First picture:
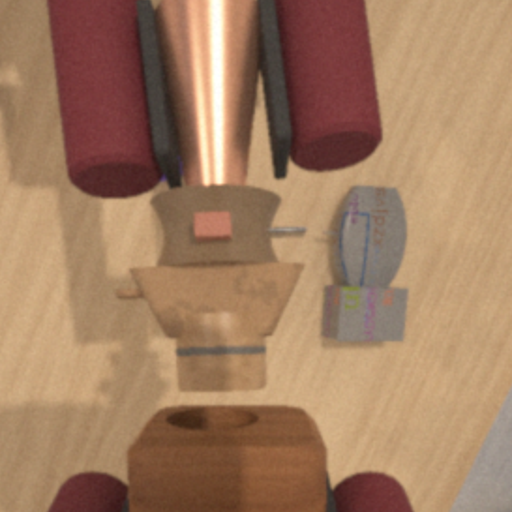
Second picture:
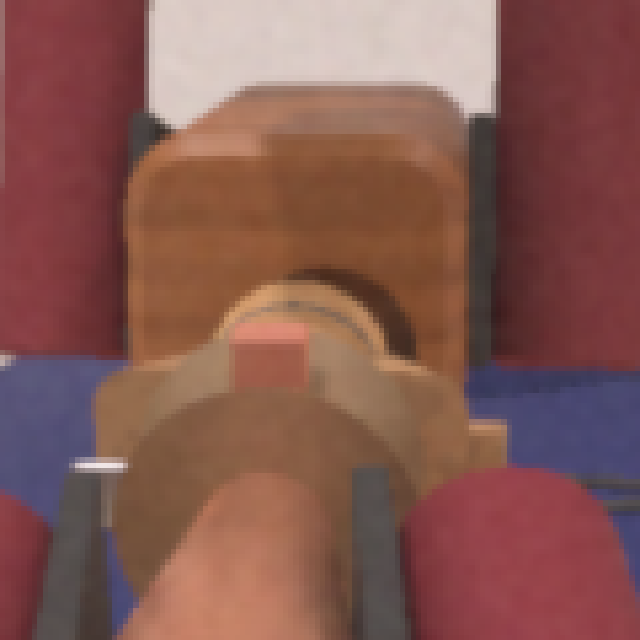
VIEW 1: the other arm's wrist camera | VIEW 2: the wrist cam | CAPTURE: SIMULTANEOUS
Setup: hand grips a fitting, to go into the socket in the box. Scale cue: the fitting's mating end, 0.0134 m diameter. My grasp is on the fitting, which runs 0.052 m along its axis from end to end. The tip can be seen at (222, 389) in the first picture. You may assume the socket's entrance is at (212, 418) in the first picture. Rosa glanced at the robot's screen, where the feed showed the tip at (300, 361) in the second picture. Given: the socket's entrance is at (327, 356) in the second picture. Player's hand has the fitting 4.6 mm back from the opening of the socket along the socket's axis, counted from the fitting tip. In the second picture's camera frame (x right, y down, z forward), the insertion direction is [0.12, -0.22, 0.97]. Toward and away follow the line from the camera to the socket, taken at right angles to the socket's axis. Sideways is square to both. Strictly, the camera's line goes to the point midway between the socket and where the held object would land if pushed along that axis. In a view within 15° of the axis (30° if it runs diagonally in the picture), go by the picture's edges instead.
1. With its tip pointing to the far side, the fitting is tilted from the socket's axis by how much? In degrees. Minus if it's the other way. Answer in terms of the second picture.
-7
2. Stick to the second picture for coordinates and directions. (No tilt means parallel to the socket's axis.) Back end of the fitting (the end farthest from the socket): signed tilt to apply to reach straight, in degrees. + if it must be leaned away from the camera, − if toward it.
-7°
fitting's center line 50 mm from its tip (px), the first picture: (210, 36)
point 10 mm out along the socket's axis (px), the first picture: (211, 352)
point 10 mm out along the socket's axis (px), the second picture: (314, 390)
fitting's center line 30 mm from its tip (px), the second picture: (261, 556)
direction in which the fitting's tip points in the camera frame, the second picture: [0.09, -0.35, 0.93]
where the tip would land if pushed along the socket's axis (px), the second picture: (306, 347)
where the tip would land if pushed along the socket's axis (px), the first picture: (222, 419)
